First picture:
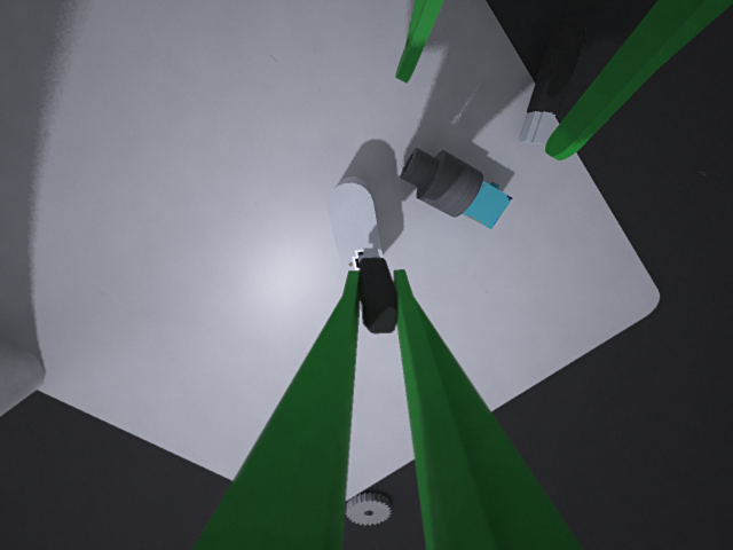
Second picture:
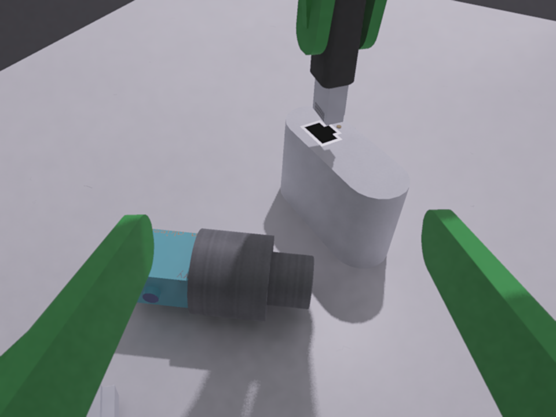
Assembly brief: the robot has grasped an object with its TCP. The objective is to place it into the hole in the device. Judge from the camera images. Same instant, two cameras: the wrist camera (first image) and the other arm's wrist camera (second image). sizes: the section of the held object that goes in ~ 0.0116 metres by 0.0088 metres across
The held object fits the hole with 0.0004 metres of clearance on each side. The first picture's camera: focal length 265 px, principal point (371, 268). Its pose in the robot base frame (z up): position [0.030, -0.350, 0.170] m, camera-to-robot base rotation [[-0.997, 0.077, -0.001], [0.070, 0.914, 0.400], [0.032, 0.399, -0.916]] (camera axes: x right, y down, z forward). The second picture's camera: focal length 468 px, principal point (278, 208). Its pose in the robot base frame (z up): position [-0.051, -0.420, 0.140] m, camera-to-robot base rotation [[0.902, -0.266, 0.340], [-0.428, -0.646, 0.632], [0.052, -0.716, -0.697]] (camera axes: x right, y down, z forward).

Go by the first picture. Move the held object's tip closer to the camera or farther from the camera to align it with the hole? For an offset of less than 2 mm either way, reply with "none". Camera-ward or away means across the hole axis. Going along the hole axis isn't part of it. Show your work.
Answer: The first picture: leading end at (370, 259), hole at (366, 261)
The second picture: leading end at (327, 115), hole at (320, 132)
Let g be the gap along the axis, d the offset away from the first picture's camera, and s the offset to the right in the first picture
s ≈ 2.1 mm
In the first picture it looks -1.1 mm out along the axis: 0.38 g + 0.93 d - 0.02 s = -1.1
In the second picture it looks 6.5 mm out along the axis: 0.82 g + 0.48 d - 0.3 s = 6.5
Solving: g = 12.3 mm, d = -6.2 mm
=> Farther

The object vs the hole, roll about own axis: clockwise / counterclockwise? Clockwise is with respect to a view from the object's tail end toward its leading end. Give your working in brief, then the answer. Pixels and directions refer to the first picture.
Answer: Across its leading end, its midline runs from (361, 259) to (379, 259)
Matched to the hole, that would run from (361, 260) to (378, 257)
So it's rolled about 11° clockwise
=> Clockwise

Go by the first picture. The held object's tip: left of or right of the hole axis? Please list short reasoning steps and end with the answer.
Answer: Leading end at (370, 259), hole at (366, 261)
Gap along the axis ≈ 12.1 mm
Pushed straight in, it lands at (369, 250)
Its miss has a component of 3.8 px right
Scale that way ≈ 1.86 px/mm
Offset = 3.8 / 1.86 = 2.0 mm
=> Right

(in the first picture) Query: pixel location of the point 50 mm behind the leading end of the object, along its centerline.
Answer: (381, 315)

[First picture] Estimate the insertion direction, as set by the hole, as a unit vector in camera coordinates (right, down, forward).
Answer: [-0.03, -0.40, 0.92]

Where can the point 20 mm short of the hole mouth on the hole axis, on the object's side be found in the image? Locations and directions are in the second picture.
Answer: (327, 86)

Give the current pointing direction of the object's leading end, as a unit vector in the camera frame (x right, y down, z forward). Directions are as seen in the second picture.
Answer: [-0.01, 0.70, 0.71]

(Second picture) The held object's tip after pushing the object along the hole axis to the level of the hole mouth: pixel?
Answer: (323, 142)
